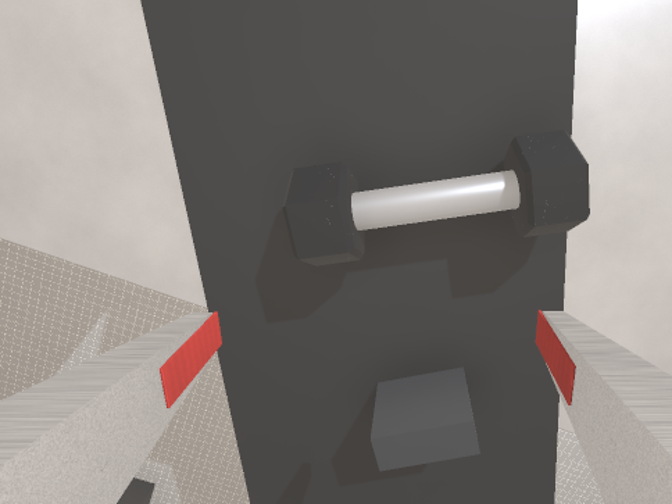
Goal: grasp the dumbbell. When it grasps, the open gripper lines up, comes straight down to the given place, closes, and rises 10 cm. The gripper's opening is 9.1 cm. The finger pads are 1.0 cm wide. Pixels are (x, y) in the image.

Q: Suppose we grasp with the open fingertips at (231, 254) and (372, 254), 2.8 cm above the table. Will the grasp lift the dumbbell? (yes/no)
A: no
